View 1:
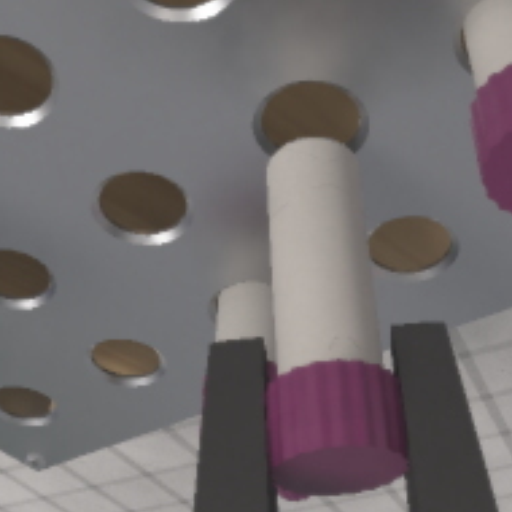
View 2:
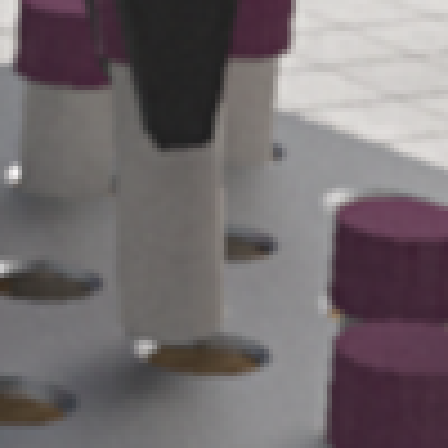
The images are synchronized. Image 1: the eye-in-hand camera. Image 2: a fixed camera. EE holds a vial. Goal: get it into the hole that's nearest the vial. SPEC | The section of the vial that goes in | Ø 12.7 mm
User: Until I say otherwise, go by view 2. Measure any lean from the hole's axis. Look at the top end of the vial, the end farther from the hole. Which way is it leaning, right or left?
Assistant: Left
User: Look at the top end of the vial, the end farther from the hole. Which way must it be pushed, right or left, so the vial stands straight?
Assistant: Right
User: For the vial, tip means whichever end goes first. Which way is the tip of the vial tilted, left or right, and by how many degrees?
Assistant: Right, 5 degrees
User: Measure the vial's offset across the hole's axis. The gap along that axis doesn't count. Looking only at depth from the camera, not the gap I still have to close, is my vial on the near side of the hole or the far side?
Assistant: It's on the near side.
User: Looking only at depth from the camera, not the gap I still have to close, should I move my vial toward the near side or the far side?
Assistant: Toward the far side.
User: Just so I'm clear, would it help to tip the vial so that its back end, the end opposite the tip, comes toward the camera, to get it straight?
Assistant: No
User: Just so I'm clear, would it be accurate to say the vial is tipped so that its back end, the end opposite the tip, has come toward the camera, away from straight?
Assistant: Yes
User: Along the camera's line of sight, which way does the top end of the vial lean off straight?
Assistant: Toward the camera
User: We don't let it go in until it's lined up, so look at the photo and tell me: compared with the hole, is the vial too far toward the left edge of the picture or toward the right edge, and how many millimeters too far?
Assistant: Toward the left edge, 4.0 mm
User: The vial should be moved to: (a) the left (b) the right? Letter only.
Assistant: b
